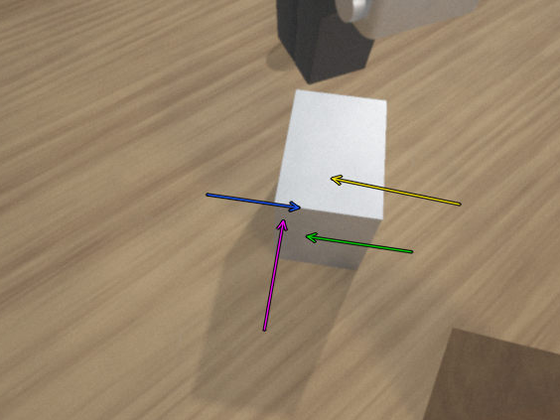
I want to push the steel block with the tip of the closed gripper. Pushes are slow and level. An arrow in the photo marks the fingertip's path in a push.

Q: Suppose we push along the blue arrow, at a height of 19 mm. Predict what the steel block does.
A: It slides, and turns counterclockwise by about 30° (seen from above).
